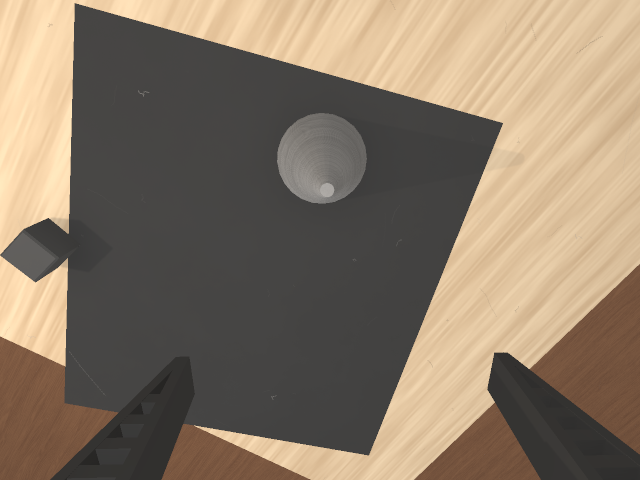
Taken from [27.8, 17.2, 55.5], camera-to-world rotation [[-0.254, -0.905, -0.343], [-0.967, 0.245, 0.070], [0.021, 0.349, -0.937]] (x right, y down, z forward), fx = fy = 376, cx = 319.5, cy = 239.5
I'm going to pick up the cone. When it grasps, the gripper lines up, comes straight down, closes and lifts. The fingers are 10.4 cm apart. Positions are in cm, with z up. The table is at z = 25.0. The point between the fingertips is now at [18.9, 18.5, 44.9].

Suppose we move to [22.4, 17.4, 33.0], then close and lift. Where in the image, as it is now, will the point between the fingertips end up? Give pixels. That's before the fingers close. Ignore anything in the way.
[331, 191]

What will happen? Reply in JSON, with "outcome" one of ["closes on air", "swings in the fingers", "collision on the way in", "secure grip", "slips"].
{"outcome": "secure grip"}

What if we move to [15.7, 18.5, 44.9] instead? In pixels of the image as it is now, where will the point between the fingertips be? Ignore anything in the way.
[362, 439]

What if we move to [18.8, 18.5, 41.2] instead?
[336, 317]
